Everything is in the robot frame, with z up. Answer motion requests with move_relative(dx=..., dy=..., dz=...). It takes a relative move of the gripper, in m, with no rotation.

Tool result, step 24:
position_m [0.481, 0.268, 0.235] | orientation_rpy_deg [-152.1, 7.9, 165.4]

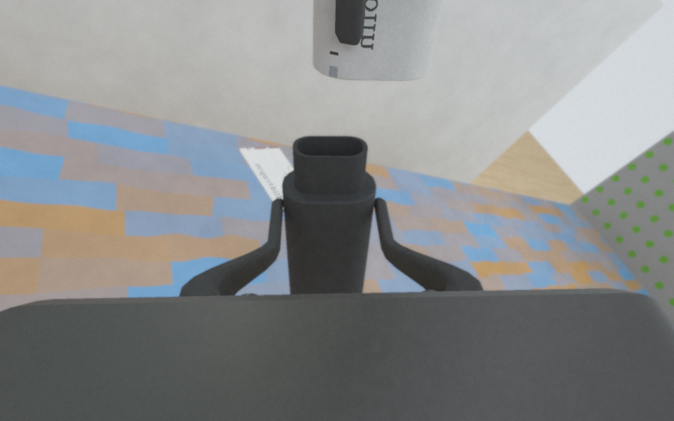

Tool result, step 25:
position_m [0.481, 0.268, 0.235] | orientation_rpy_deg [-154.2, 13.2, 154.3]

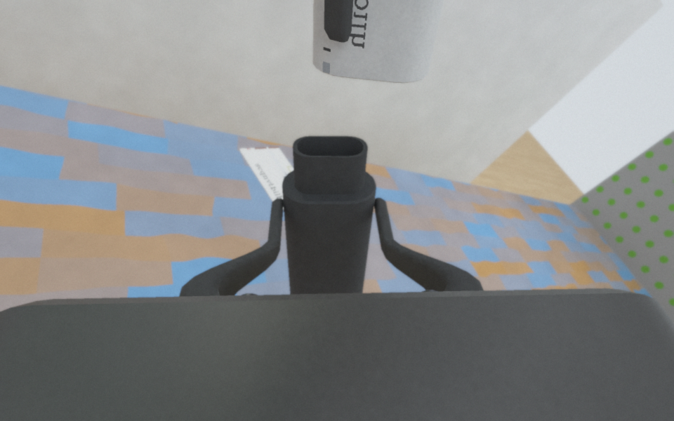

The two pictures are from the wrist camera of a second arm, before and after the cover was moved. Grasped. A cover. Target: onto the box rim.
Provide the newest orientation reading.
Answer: [-154.2, 13.2, 154.3]
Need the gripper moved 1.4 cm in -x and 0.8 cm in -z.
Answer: move_relative(dx=-0.014, dy=0.000, dz=-0.008)
